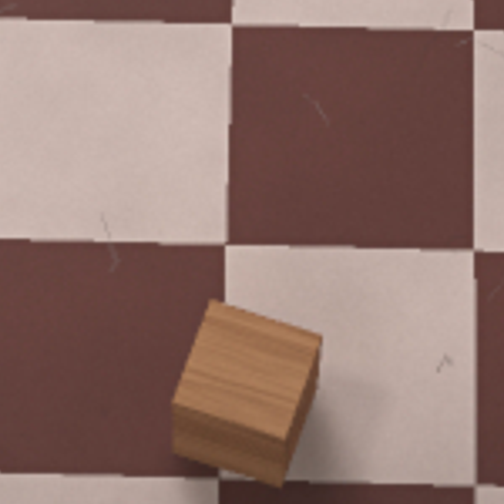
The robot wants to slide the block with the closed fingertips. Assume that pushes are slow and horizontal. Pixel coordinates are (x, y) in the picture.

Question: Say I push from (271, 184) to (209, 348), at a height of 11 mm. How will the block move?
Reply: It slides, and turns counterclockwise by about 45° (seen from above).
